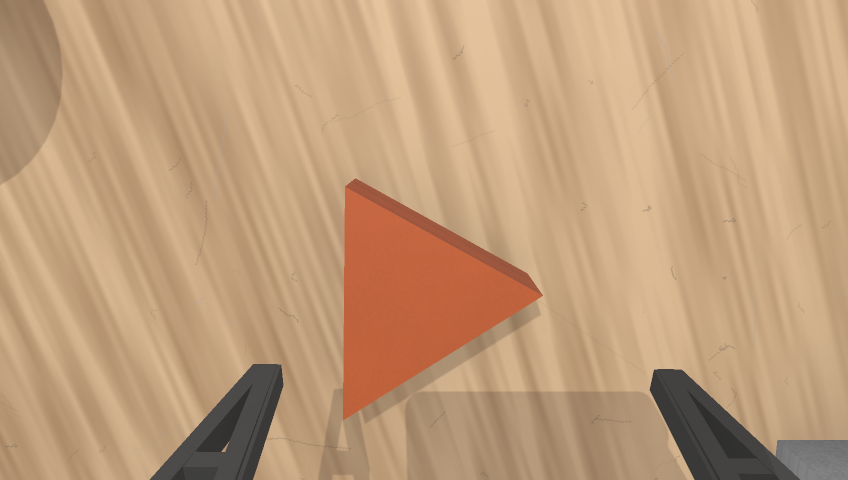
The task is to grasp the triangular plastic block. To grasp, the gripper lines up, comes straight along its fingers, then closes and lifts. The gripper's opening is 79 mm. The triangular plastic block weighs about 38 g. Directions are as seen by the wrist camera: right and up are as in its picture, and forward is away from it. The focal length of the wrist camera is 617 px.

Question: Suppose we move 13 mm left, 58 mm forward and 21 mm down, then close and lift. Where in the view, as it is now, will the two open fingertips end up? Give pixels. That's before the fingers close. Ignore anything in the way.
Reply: [283, 402] and [539, 406]

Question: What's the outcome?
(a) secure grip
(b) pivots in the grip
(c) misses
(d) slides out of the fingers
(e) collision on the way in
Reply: c
